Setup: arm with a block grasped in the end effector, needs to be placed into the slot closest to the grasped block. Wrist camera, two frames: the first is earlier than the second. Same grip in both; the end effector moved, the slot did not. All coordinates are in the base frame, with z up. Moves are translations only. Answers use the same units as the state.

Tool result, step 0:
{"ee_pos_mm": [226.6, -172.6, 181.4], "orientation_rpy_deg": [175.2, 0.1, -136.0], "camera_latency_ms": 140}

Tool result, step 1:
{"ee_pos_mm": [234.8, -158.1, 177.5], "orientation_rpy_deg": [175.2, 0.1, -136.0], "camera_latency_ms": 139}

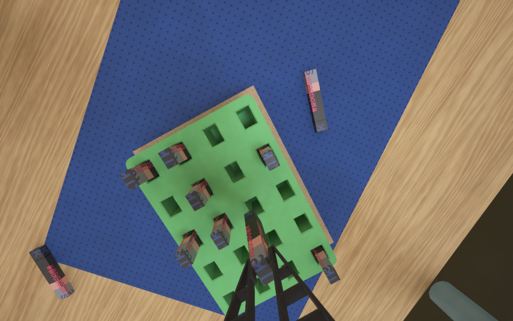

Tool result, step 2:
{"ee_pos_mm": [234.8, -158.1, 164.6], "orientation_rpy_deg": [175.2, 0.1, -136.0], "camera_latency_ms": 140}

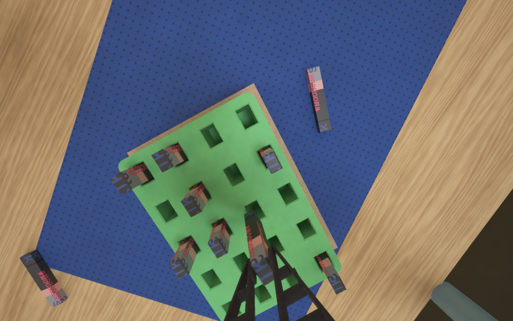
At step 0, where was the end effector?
[226.6, -172.6, 181.4]
